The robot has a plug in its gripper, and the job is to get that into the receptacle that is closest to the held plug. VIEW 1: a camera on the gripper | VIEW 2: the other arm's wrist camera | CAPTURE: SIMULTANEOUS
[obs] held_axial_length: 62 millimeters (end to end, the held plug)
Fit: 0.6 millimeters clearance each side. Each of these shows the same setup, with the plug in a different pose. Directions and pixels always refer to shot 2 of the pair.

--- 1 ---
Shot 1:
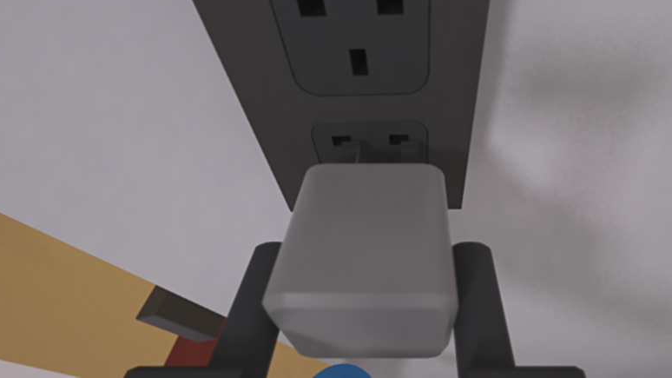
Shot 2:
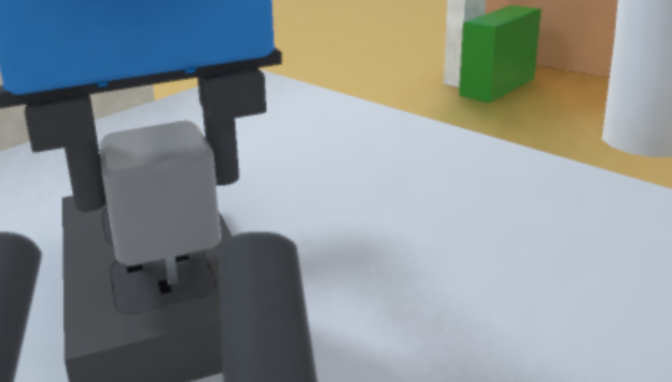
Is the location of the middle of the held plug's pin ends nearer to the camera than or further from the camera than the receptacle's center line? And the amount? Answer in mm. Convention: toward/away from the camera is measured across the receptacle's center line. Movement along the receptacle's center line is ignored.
0 mm
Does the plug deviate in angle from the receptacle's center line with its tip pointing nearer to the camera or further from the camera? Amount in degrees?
0 degrees
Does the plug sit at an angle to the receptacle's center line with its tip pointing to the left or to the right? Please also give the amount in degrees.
0 degrees
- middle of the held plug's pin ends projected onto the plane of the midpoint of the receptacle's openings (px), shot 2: [169, 273]
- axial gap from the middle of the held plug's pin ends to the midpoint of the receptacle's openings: 3 mm

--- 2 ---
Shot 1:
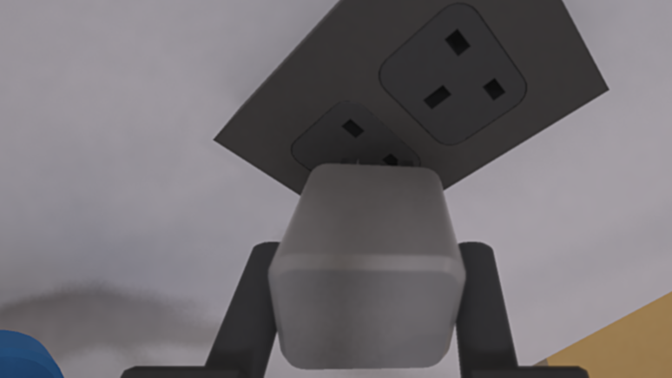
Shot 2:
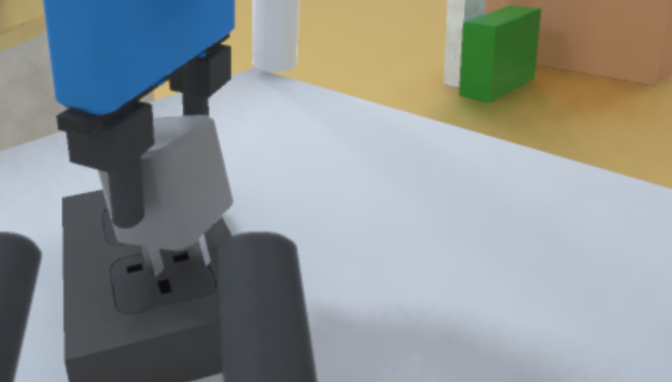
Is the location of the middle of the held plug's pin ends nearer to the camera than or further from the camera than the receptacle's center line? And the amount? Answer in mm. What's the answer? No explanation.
further, 1 mm
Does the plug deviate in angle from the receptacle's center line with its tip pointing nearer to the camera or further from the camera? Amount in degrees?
nearer, 8 degrees
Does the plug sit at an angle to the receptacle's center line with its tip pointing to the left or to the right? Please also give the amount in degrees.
right, 7 degrees
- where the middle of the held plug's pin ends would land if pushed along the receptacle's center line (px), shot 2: [188, 270]
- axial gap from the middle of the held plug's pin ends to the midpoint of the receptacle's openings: 5 mm

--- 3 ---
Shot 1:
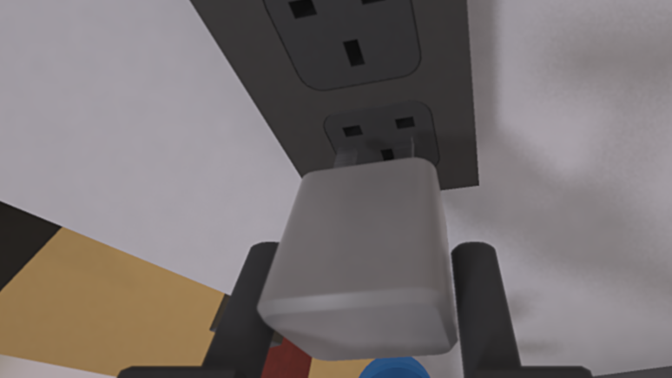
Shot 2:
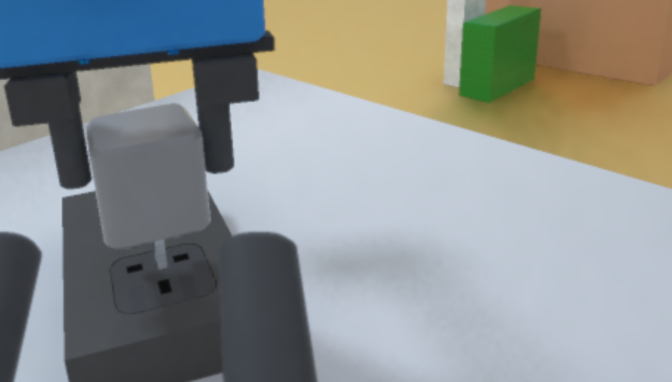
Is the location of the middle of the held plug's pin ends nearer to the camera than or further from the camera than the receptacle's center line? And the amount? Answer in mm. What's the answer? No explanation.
0 mm
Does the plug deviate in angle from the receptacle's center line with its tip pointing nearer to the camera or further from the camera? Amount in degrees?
0 degrees
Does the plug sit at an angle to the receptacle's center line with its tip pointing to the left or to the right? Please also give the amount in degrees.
0 degrees
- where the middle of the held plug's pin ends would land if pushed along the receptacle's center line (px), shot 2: [161, 275]
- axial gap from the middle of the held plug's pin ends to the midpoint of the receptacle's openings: 11 mm
